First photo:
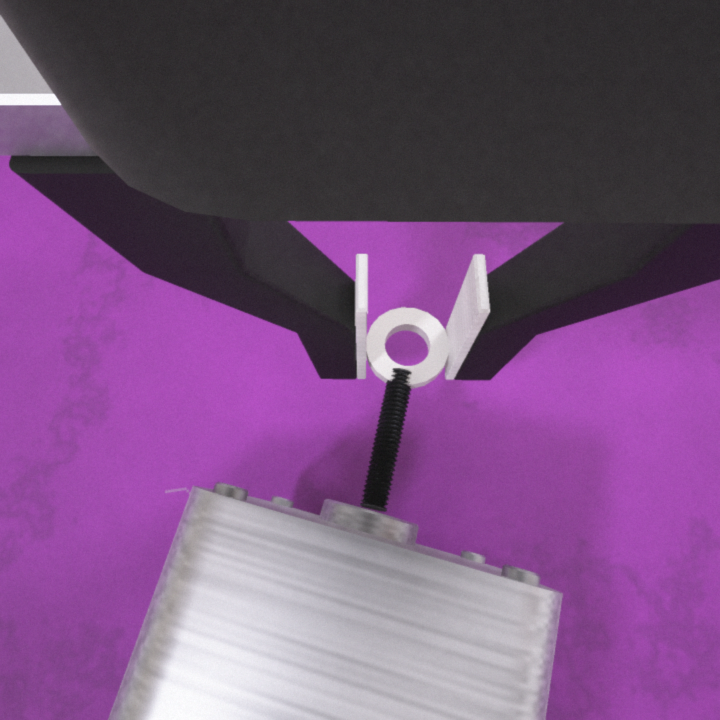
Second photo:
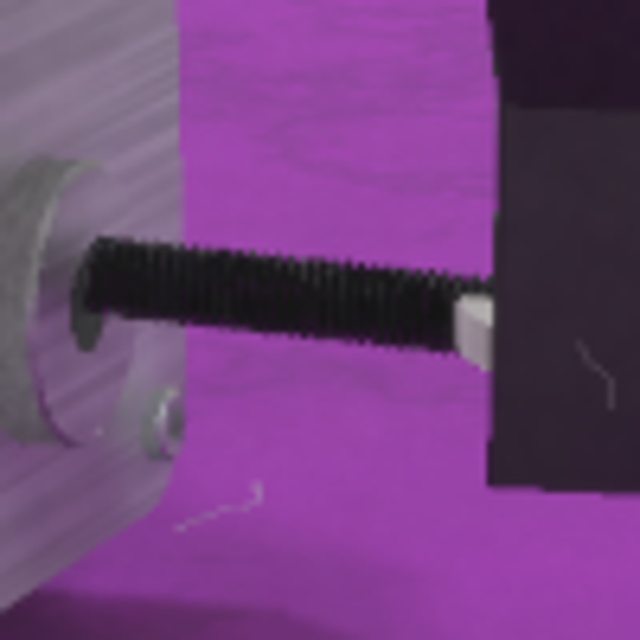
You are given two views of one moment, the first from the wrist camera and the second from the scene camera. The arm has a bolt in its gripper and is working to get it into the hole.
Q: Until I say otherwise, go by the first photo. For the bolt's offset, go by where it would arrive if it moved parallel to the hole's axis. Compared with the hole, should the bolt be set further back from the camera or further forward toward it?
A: Further back
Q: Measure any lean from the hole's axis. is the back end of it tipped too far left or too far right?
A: left
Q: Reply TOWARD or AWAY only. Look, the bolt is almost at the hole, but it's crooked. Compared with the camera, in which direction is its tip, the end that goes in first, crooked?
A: TOWARD
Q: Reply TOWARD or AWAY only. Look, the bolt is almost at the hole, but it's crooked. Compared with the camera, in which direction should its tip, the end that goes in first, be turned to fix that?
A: AWAY
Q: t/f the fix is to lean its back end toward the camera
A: true
